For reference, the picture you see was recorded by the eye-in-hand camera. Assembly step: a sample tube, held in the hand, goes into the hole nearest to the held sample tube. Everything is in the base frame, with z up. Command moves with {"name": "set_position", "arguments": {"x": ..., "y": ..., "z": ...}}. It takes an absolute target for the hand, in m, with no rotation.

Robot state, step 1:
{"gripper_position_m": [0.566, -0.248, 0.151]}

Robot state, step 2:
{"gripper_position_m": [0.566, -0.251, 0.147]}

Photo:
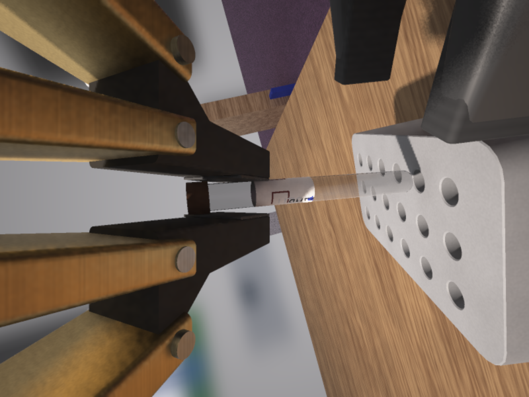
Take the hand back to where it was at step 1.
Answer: {"name": "set_position", "arguments": {"x": 0.566, "y": -0.248, "z": 0.151}}

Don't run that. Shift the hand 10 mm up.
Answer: {"name": "set_position", "arguments": {"x": 0.566, "y": -0.251, "z": 0.157}}
